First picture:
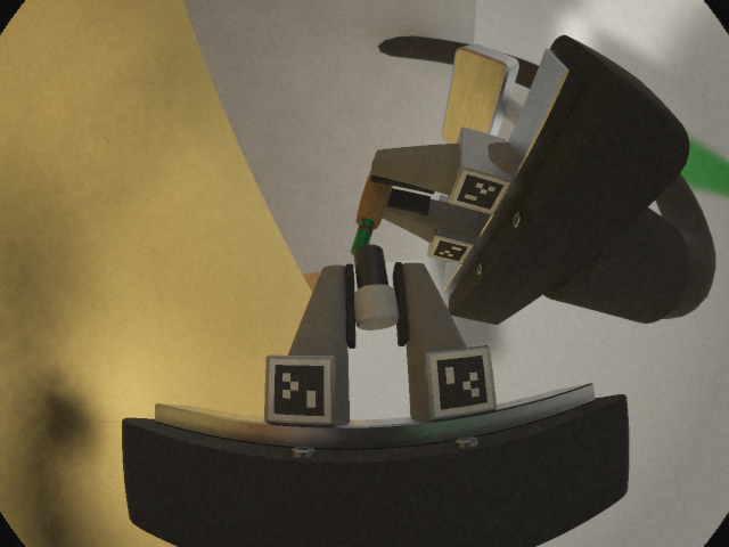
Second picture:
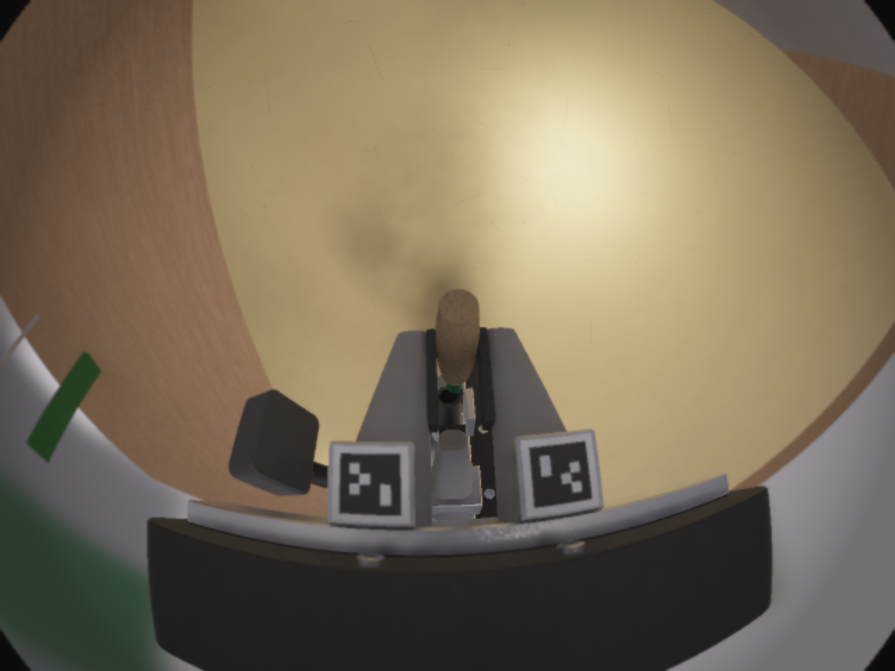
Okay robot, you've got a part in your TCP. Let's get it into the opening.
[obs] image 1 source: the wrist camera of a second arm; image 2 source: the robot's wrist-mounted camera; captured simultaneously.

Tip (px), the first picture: (358, 253)
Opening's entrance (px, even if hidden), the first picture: (368, 251)
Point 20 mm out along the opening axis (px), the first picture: (361, 204)
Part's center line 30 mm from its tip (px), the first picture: (378, 188)
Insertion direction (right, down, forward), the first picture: [0.11, 0.89, -0.44]
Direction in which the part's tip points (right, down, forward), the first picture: [-0.24, 0.87, -0.42]
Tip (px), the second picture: (454, 386)
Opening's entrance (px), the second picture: (447, 396)
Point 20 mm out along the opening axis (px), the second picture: (447, 354)
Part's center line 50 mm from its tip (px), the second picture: (458, 307)
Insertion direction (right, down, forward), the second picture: [0.00, 0.74, 0.67]
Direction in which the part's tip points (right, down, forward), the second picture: [0.00, 0.46, 0.89]
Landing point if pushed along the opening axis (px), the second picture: (454, 388)
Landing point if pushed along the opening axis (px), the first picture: (358, 256)
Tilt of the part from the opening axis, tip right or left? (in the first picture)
Left
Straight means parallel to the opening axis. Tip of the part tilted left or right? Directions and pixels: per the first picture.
Left
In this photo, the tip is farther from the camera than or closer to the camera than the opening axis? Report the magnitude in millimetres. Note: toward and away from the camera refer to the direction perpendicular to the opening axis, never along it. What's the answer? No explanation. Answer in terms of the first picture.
Farther, 2 mm
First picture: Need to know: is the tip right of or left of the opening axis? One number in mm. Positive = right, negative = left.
-3
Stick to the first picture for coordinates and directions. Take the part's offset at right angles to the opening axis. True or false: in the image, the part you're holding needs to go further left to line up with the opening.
False
